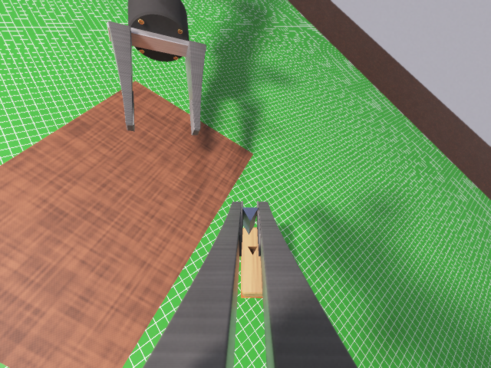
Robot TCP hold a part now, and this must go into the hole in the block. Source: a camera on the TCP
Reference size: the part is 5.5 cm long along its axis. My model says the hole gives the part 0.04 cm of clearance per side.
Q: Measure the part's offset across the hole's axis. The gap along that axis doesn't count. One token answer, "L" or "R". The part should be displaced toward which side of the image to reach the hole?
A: R

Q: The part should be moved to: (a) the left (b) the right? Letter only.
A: b

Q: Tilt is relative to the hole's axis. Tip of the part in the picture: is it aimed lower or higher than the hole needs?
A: higher

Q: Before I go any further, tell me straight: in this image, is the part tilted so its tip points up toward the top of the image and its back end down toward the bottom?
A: Yes
